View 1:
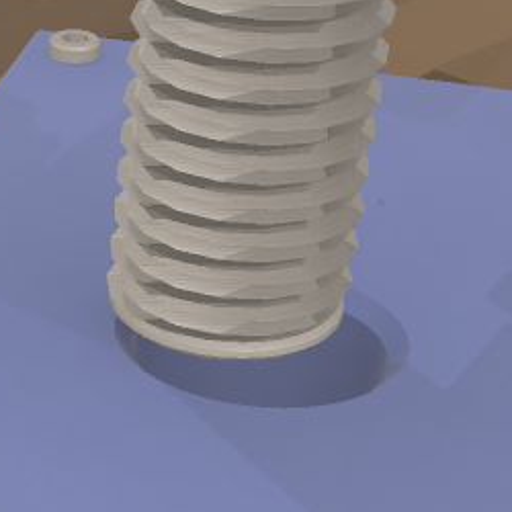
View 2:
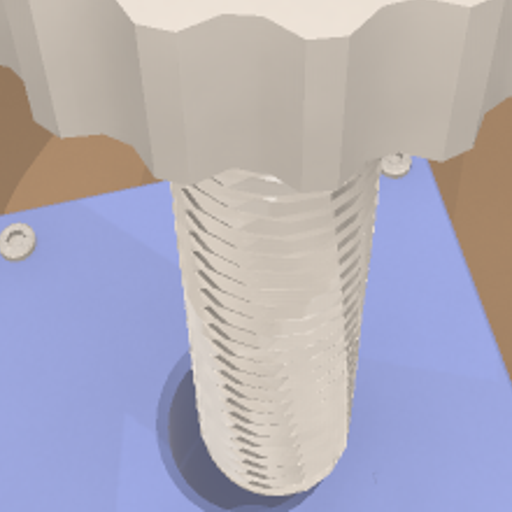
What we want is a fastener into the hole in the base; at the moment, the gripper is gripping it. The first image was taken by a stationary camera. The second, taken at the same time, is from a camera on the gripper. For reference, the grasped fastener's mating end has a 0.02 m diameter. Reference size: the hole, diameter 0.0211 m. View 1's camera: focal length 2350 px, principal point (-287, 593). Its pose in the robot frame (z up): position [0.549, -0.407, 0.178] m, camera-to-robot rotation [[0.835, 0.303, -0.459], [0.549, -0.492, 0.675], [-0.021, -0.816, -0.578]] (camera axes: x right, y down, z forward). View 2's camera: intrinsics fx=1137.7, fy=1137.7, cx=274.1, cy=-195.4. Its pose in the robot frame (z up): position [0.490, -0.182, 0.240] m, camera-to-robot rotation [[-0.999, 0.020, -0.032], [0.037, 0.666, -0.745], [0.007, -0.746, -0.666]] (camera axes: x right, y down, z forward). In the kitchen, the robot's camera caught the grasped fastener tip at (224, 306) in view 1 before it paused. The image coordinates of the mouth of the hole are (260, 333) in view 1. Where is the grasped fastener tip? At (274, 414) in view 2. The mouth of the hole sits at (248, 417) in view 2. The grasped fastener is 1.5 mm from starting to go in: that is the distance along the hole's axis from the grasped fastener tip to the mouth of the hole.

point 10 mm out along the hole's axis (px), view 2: (247, 386)
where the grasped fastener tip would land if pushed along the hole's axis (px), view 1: (222, 322)
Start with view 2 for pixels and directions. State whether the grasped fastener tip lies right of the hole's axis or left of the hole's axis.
right
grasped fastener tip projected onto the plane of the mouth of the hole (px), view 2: (274, 418)
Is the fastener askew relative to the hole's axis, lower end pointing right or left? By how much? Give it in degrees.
0°
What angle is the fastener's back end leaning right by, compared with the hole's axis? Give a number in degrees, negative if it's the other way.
0
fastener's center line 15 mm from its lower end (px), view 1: (245, 139)
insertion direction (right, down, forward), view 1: [0.02, 0.82, 0.58]
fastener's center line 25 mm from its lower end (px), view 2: (275, 330)
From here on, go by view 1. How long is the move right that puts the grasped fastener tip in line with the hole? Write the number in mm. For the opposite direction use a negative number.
3
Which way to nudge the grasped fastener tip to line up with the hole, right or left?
right
